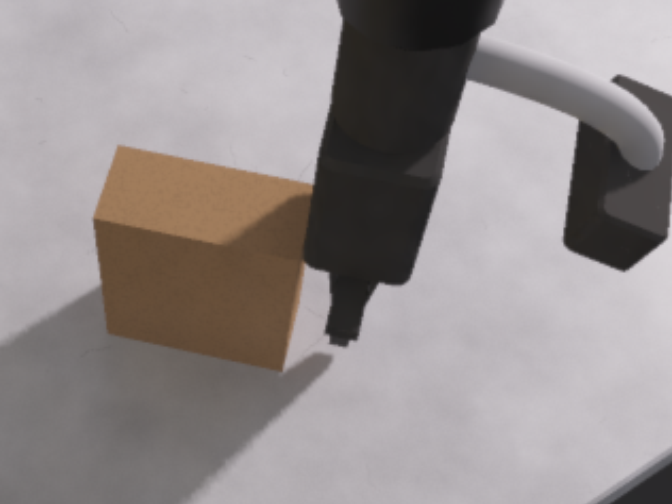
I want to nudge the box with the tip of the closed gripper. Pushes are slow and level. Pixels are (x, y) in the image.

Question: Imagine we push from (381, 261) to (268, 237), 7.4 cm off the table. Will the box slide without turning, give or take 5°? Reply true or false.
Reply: true

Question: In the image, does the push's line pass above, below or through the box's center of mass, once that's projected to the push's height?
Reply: Through it

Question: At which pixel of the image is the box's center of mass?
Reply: (205, 264)

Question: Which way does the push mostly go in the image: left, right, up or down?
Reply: left
